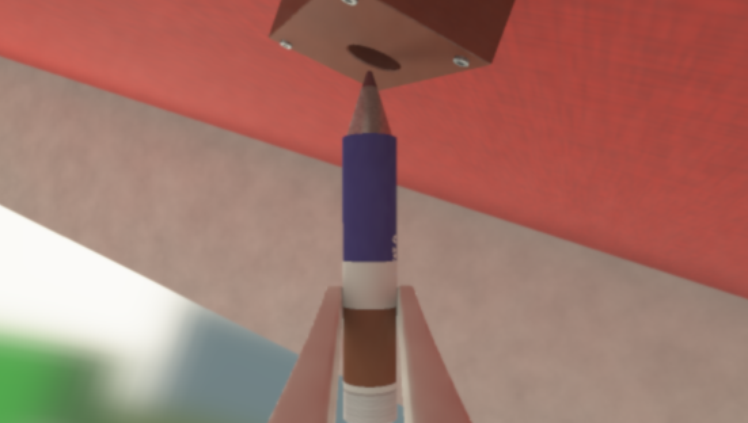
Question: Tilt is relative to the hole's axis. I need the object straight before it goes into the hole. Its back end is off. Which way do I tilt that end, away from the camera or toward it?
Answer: Away from the camera.
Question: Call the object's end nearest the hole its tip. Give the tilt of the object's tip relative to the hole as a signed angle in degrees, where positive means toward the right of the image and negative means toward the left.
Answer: -20°
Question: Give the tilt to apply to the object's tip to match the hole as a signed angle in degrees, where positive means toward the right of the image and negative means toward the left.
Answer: +20°
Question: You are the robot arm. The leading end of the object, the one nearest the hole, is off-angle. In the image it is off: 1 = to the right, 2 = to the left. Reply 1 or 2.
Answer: 2
